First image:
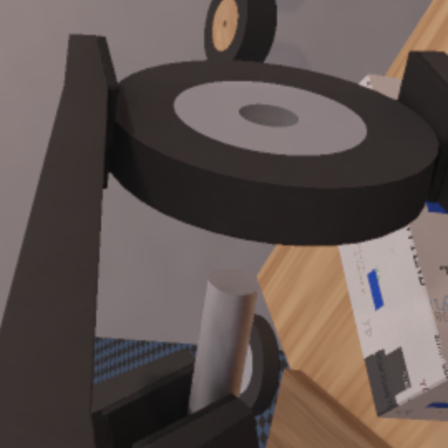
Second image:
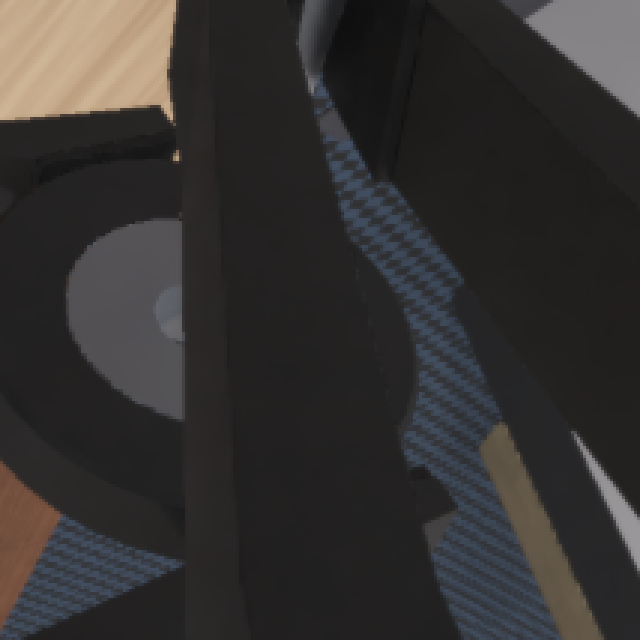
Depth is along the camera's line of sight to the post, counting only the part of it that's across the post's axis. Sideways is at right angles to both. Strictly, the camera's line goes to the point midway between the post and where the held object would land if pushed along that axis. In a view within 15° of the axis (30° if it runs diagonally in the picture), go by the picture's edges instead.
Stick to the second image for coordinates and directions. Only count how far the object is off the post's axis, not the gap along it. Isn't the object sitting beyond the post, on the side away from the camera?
Yes
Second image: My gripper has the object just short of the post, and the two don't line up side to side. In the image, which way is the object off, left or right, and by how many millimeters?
Right, 0.7 mm
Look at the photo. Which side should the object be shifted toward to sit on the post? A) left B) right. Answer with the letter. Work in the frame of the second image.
A
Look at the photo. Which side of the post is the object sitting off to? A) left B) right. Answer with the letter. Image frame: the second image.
B
